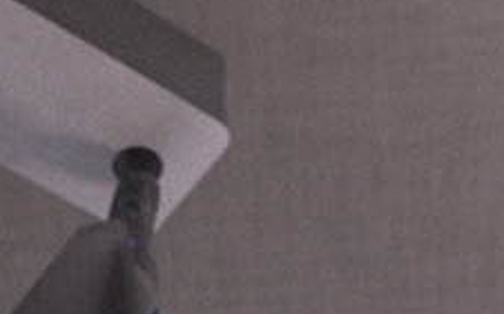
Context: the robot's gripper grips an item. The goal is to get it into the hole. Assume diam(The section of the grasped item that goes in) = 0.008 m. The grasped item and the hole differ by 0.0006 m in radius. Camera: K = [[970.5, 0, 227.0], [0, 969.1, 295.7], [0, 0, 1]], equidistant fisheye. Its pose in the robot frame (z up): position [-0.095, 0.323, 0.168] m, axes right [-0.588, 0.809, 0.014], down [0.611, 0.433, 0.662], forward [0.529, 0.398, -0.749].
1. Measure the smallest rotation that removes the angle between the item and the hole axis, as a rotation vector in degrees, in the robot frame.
[-7, 6, 0]
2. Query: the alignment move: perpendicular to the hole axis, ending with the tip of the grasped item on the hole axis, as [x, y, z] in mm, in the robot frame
[-0.9, -1.1, 0.0]
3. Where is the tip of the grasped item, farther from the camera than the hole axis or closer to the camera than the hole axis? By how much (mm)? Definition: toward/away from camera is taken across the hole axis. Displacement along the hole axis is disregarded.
farther, 1 mm
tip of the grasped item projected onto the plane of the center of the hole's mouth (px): (140, 173)
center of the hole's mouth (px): (137, 167)
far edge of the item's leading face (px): (136, 210)
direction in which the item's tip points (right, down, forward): [0.03, -0.53, 0.85]
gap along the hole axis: 5 mm
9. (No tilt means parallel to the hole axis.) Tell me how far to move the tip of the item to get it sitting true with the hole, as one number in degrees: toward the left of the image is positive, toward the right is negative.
4°
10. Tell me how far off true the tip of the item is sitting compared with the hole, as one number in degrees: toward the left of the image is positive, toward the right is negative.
-4°
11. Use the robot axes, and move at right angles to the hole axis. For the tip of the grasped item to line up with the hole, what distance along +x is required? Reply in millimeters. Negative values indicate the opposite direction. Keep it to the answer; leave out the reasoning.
-1
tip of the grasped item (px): (138, 190)
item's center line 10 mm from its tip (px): (132, 217)
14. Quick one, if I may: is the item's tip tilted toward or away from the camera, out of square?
Away
